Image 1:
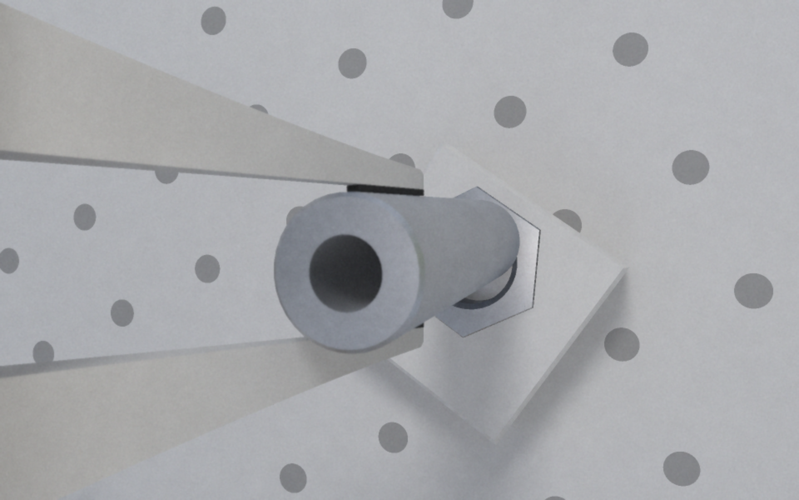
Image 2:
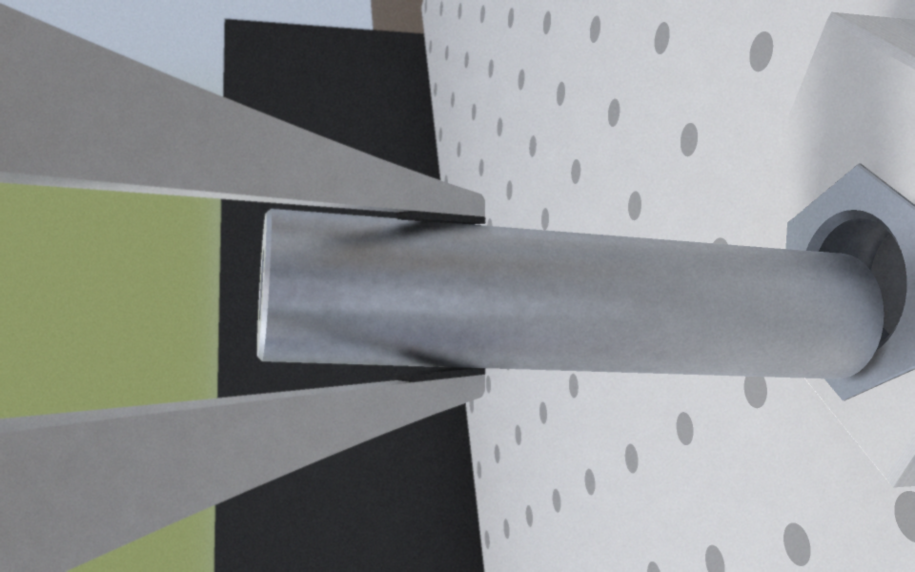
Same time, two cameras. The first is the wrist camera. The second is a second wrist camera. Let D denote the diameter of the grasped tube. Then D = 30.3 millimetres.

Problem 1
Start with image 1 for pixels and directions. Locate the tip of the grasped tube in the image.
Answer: (478, 241)

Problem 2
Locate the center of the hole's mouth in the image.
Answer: (469, 262)

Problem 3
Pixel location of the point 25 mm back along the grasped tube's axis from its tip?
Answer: (464, 244)

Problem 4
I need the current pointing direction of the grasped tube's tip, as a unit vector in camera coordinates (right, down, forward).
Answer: [0.30, -0.06, 0.95]

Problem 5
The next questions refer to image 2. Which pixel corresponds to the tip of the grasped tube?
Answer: (835, 316)

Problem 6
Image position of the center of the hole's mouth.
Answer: (848, 283)

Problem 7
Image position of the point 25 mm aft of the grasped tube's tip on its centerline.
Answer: (744, 311)

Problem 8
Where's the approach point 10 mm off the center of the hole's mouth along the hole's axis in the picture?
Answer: (812, 283)

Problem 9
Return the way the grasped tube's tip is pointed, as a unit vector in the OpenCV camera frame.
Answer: [0.97, 0.06, 0.25]

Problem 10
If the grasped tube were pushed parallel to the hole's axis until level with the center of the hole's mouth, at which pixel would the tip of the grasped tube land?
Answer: (838, 315)

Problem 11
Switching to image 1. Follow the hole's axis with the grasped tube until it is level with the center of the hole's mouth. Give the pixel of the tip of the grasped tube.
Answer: (478, 241)

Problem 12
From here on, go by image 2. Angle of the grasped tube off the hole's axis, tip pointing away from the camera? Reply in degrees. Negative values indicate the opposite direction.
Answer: 1

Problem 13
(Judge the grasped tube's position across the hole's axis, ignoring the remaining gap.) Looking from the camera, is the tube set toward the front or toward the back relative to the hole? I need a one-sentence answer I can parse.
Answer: It is set toward the back.

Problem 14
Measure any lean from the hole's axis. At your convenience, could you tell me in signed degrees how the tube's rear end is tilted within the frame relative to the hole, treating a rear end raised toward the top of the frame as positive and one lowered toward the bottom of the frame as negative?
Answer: +3°

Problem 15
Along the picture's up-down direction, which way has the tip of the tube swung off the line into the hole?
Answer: Downward

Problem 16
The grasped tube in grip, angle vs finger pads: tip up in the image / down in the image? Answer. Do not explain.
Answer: down

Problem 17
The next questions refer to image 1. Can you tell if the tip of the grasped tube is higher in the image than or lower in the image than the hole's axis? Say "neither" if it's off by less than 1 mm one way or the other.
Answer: higher
